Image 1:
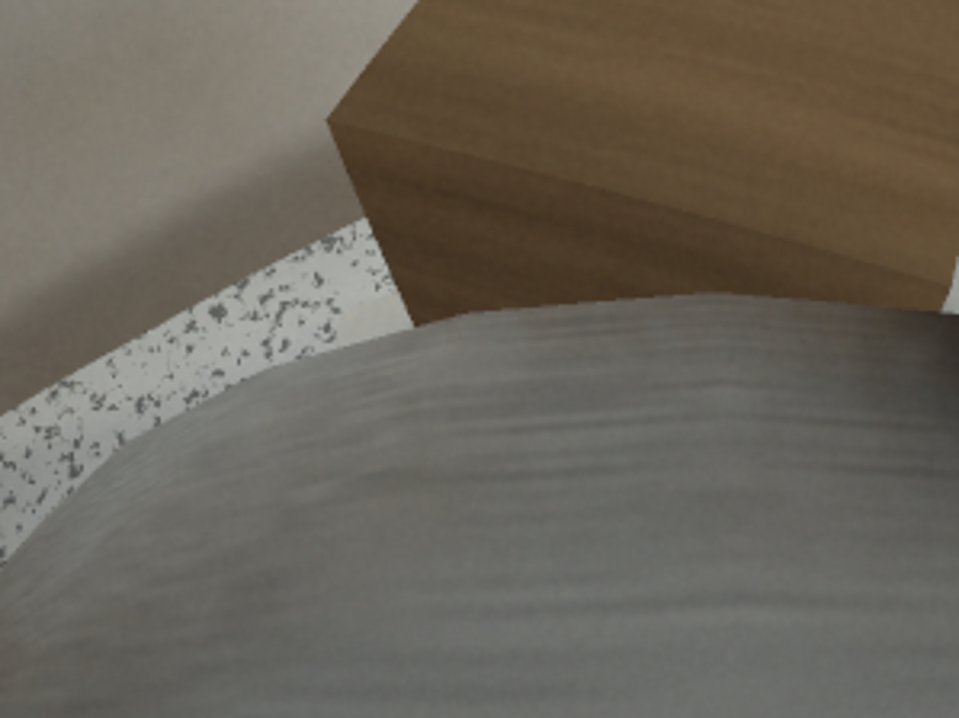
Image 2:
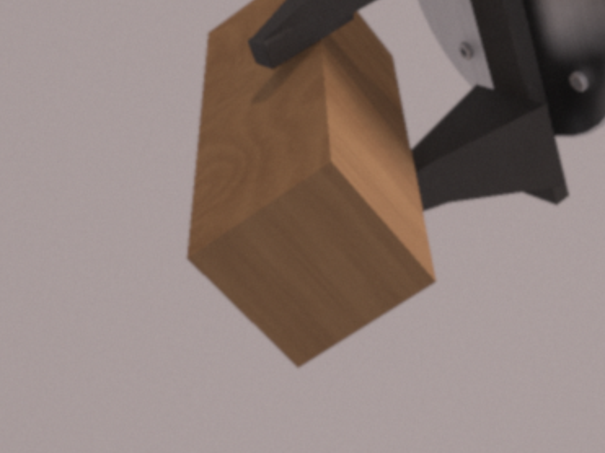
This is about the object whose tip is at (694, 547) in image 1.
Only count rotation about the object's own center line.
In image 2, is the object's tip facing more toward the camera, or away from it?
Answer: toward

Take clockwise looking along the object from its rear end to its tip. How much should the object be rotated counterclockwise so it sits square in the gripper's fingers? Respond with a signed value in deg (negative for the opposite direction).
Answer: 19.2
